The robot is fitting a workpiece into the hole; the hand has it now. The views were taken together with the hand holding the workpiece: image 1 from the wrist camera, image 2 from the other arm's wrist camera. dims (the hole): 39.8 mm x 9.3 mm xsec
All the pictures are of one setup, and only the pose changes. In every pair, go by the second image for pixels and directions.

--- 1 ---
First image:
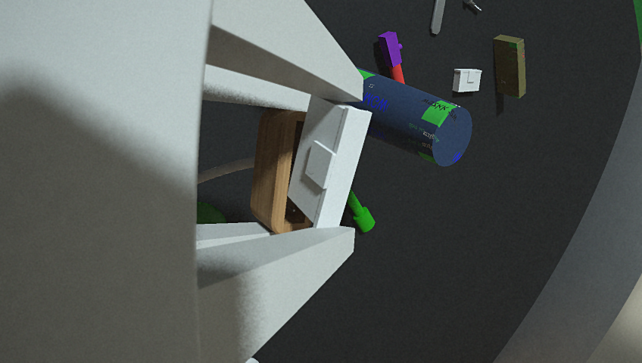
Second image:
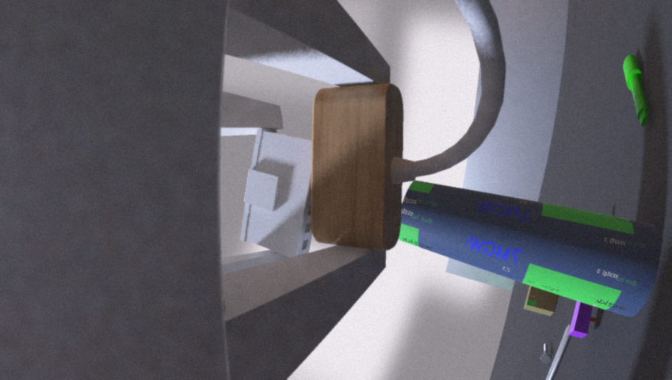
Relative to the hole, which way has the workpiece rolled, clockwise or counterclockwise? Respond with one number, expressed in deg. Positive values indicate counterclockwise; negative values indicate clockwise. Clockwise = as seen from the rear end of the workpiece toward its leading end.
-0.4

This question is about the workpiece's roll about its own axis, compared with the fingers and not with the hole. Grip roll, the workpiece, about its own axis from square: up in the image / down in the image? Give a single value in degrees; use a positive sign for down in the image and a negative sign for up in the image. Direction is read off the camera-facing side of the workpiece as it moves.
0.4

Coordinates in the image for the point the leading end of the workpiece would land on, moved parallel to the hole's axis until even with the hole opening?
(323, 202)

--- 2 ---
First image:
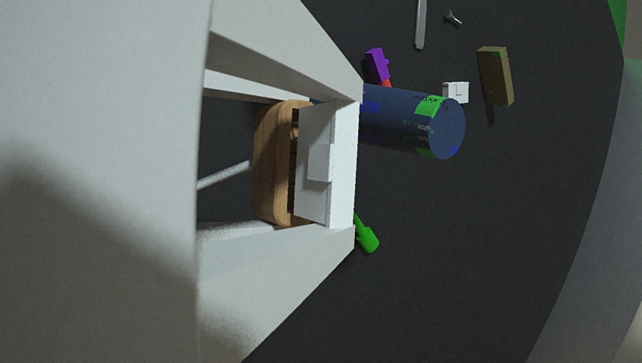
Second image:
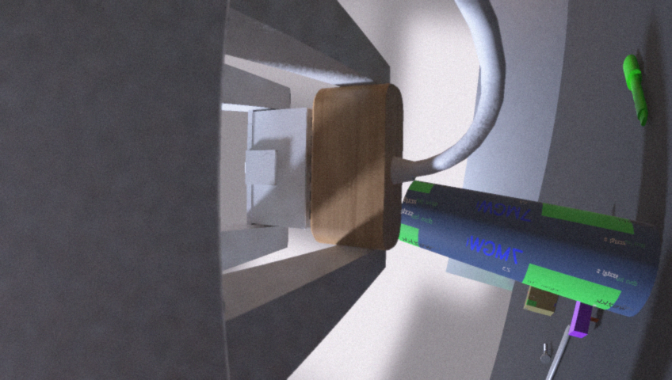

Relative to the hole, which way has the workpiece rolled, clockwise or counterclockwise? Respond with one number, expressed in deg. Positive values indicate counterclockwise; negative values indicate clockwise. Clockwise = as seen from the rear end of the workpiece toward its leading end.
0.0

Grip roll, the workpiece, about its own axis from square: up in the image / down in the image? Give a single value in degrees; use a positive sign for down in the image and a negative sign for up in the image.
0.0

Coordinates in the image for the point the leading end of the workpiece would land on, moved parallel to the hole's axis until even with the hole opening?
(324, 168)

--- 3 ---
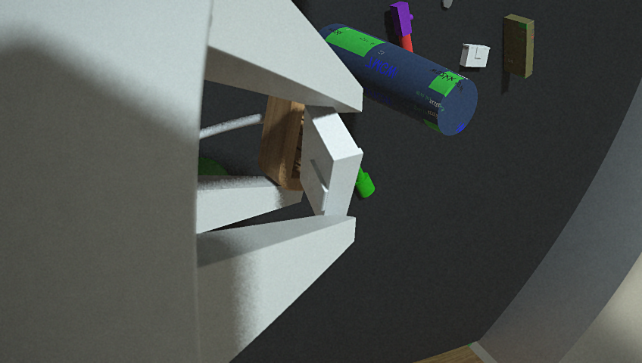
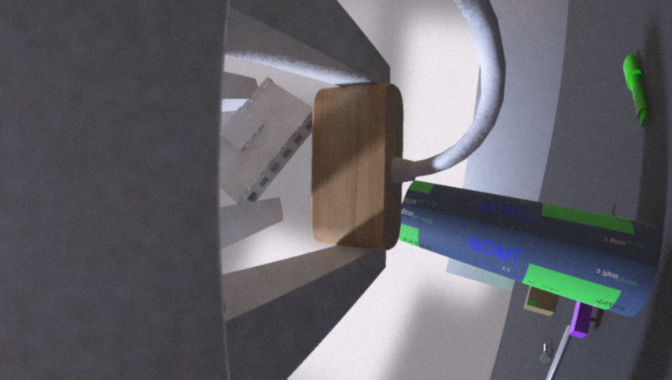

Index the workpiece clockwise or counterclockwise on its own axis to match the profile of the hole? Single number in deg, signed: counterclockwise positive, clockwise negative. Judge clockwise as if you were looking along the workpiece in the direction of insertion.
-22.8

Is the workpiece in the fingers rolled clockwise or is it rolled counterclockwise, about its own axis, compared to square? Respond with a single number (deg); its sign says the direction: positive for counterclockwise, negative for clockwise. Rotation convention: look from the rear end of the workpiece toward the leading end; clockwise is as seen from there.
24.4

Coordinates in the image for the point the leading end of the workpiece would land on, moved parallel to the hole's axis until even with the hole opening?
(316, 160)
